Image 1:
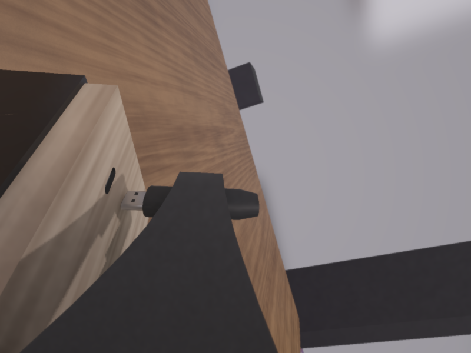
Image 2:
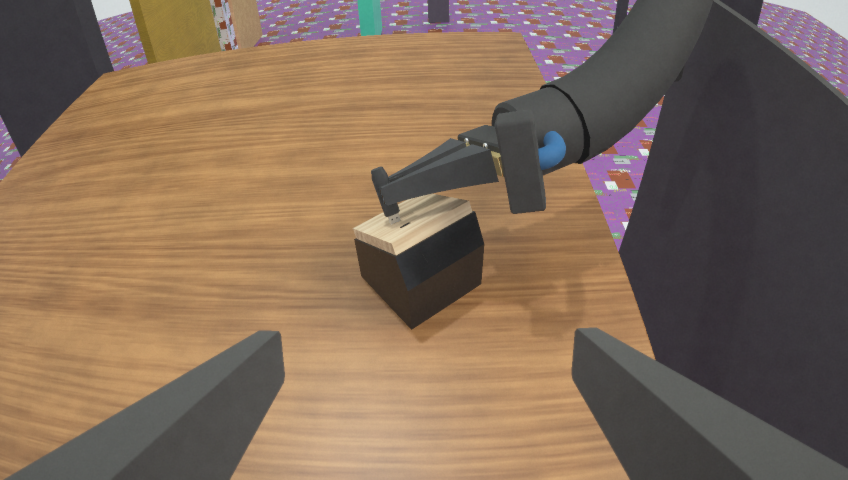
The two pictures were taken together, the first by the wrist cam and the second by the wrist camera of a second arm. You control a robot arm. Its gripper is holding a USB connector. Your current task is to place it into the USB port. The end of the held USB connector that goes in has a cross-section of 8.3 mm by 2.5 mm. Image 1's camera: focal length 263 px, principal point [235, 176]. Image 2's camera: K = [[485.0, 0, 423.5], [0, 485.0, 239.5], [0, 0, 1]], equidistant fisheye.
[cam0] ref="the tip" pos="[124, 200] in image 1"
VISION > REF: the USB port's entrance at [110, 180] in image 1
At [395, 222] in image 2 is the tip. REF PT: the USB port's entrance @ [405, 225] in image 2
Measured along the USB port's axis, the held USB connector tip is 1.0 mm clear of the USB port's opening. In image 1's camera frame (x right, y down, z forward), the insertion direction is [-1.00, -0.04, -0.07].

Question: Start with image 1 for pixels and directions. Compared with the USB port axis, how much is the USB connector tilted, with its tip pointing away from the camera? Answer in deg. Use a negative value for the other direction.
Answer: 0
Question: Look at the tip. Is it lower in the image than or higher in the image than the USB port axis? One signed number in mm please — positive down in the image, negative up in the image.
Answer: 6
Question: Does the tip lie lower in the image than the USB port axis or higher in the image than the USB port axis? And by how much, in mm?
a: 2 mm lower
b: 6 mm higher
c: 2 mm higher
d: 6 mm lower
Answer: d
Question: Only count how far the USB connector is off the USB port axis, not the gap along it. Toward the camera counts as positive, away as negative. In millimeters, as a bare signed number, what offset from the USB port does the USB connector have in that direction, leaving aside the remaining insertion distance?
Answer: -10
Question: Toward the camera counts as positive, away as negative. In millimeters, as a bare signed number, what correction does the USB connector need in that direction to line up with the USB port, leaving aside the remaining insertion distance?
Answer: 10
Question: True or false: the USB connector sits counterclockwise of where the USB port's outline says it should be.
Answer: False.
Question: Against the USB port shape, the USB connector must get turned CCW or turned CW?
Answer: CCW
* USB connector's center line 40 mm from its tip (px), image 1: [250, 204]
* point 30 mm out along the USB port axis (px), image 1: [217, 184]
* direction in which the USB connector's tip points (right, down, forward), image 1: [-1.00, -0.04, -0.07]
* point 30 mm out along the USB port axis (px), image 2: [391, 186]
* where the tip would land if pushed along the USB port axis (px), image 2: [395, 223]
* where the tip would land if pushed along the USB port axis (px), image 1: [121, 199]
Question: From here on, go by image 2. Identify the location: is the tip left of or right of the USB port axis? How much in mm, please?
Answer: left, 6 mm
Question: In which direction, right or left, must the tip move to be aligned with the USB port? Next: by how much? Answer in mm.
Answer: right, 6 mm
